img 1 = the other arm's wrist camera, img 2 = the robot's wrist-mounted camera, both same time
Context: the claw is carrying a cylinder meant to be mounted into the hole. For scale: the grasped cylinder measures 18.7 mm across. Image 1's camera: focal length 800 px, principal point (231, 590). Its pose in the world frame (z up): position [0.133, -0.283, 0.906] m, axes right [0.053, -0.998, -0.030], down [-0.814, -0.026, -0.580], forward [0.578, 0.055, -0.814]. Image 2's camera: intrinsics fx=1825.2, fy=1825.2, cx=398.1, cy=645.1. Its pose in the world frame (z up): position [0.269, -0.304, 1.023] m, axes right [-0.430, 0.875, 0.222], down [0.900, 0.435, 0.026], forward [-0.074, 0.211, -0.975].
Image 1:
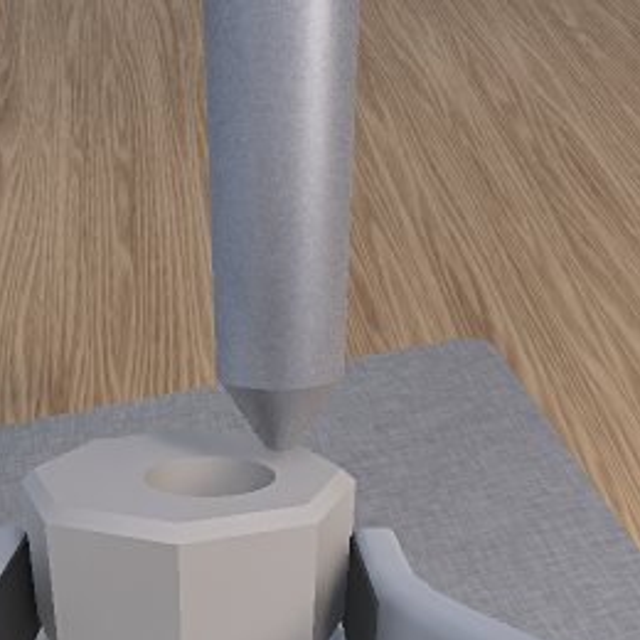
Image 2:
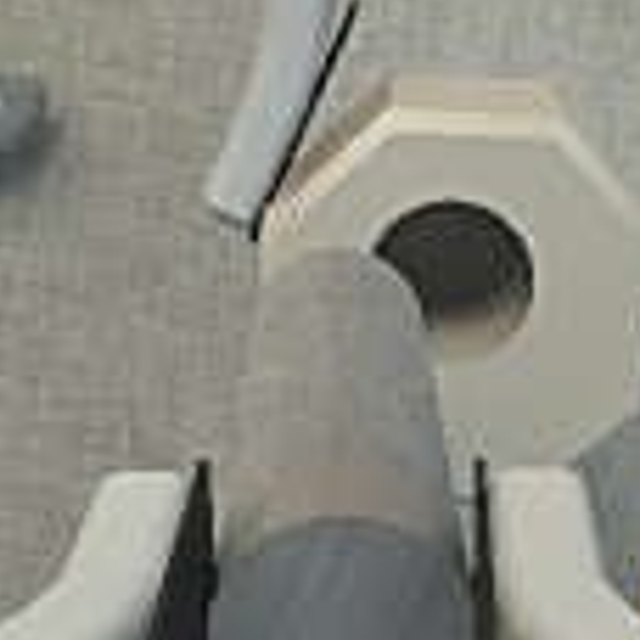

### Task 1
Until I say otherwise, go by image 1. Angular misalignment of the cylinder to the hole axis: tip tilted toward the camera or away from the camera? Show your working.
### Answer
If it were straight, the cylinder would be seen about 75° from end-on
It's seen about 71° from end-on
Its rear end leans 75 - 71 = 4° toward the camera, so its tip points away from the camera
Final answer: away

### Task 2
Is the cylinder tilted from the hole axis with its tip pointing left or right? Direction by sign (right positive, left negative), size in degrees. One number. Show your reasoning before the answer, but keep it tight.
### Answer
Tip at (279, 446)
50 mm back along its center line: (280, 56)
If it were straight, that would be at (290, 58)
The difference has a component of 10.5 px left
At about 8.02 px/mm, that's 10.5 / 8.02 = 1.3 mm
Its rear end leans asin(1.3 / 50) = 1° that way, so its tip points right
Final answer: +1

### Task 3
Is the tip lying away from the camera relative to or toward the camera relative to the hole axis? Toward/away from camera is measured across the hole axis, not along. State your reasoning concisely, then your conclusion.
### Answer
Image 1: tip at (279, 446), hole at (209, 475)
Image 2: tip at (337, 307), hole at (449, 284)
Let g be the gap along the axis, d the offset away from image 1's camera, and s the offset to the right in image 1
s ≈ 10.4 mm
In image 1 it looks 4.3 mm out along the axis: 0.95 g + 0.3 d - 0.01 s = 4.3
In image 2 it looks 2.0 mm out along the axis: 0.28 g + 0.84 d - 0.47 s = 2.0
Solving: g = 2.3 mm, d = 7.4 mm
Final answer: away
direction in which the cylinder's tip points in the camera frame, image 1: [0.03, 0.88, 0.48]
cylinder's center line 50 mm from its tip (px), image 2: (340, 451)
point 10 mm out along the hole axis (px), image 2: (450, 310)
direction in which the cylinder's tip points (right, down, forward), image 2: [-0.03, -0.42, 0.91]
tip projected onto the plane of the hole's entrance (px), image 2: (338, 302)
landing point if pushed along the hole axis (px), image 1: (279, 461)

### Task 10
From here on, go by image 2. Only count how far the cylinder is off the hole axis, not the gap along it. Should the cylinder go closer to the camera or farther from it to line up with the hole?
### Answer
Closer

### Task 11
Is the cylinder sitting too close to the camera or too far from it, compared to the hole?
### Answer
Too far
